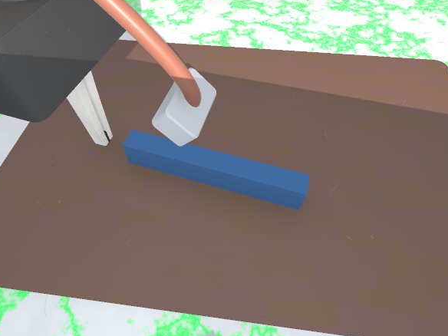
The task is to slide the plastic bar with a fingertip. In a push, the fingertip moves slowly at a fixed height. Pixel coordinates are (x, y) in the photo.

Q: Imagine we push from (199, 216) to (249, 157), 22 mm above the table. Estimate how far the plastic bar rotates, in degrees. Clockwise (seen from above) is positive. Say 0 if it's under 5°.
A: -22
